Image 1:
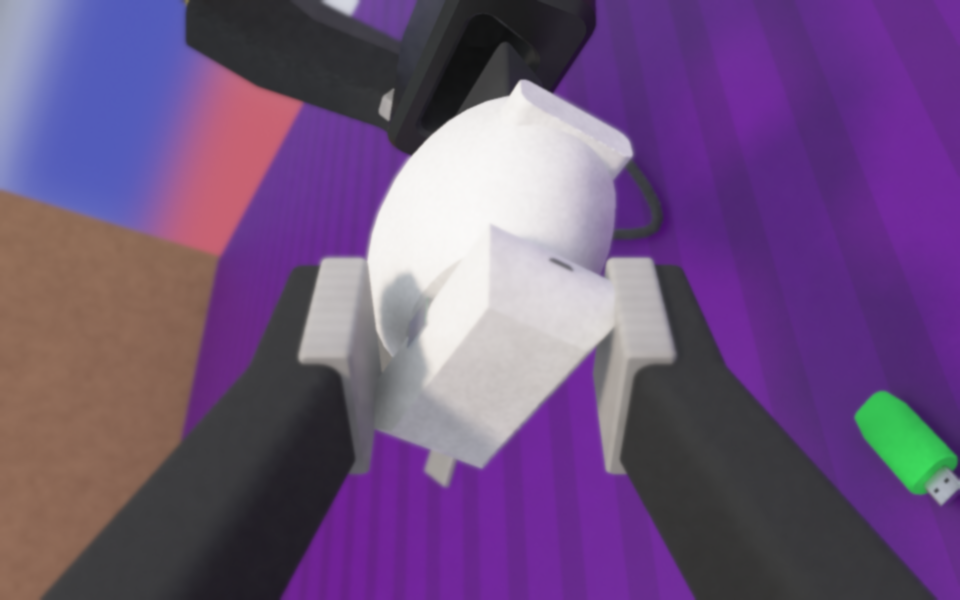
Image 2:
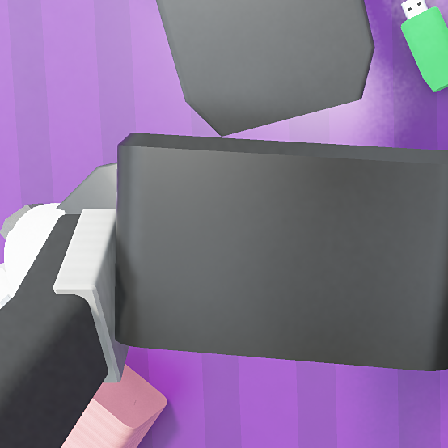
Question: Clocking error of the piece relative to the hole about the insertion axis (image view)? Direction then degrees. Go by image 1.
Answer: CW 7 deg
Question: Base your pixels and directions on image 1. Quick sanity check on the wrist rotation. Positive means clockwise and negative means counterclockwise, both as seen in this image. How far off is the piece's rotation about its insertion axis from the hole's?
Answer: 7°
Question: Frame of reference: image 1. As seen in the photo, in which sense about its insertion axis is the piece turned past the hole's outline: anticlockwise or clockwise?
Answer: clockwise
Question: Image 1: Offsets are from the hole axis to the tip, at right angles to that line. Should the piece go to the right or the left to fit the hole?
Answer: It should go to the left.
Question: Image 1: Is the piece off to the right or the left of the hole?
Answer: It's off to the right.
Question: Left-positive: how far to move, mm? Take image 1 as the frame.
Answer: 2.2 mm
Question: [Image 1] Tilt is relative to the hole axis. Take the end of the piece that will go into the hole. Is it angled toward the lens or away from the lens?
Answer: Away from the lens
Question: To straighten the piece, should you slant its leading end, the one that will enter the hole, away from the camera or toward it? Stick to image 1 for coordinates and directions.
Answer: toward
